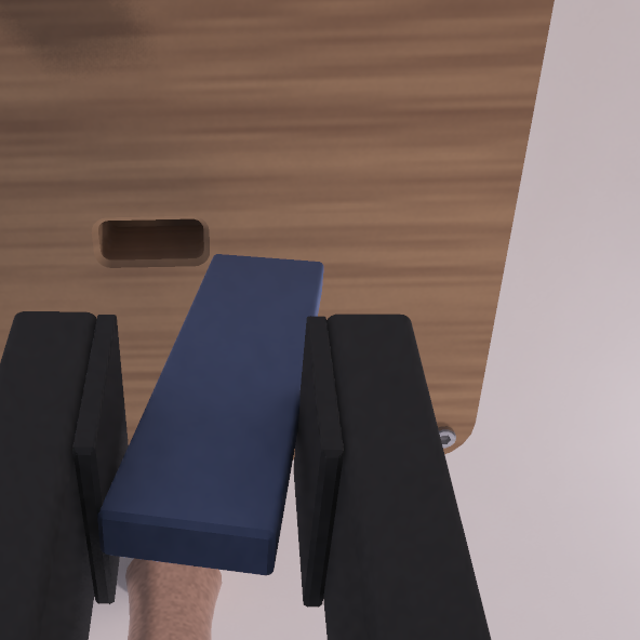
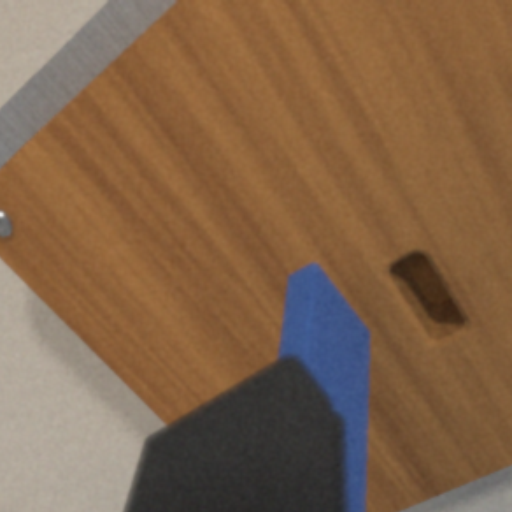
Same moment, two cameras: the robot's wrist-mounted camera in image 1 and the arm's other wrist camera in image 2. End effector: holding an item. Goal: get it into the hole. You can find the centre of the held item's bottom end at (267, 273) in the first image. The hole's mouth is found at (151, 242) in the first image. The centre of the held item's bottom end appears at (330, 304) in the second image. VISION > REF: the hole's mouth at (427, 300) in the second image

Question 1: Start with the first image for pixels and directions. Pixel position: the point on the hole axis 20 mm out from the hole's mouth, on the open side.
(140, 305)
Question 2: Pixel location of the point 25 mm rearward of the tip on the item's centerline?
(239, 364)
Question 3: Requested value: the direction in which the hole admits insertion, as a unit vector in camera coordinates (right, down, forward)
[0.03, -0.60, 0.80]
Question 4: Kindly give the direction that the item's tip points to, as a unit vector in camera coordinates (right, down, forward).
[0.18, -0.54, 0.82]
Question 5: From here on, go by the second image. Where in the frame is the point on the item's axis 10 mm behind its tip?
(327, 353)
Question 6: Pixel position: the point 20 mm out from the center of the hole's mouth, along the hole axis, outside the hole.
(429, 366)
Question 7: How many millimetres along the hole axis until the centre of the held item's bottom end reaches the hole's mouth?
22 mm
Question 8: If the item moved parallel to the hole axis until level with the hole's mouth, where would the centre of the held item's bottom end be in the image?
(341, 234)
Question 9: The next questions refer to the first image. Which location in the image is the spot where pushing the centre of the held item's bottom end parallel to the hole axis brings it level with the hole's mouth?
(263, 204)
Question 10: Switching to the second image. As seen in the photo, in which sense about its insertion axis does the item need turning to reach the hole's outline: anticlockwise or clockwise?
anticlockwise
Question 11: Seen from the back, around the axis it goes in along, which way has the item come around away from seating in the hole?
Clockwise
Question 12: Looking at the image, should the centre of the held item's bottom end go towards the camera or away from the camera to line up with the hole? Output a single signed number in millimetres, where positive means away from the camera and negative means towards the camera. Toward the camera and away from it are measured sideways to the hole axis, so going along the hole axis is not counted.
11
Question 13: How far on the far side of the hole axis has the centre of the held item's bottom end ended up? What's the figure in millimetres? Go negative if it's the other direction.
-11
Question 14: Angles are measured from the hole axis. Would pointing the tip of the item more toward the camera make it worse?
Yes
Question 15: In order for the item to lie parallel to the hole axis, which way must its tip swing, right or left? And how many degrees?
2° right
